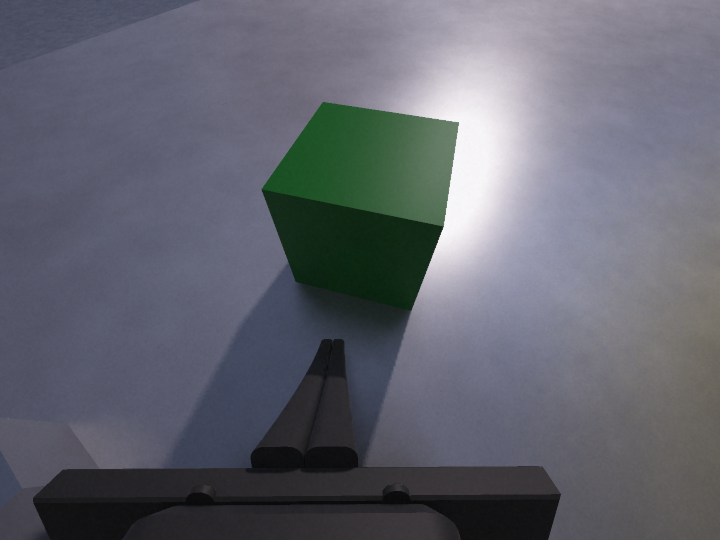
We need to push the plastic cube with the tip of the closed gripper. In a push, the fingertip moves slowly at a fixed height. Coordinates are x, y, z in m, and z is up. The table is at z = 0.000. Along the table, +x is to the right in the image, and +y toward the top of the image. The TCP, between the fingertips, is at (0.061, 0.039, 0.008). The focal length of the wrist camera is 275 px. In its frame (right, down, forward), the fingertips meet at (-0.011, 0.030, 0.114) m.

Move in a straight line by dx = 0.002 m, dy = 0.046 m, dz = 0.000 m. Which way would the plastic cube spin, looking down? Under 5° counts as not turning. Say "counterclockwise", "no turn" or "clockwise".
clockwise

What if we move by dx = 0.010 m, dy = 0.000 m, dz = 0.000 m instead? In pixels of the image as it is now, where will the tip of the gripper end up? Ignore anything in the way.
(356, 342)

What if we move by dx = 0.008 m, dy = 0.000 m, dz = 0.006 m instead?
(352, 338)

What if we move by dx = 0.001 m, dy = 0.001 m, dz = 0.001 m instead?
(335, 339)
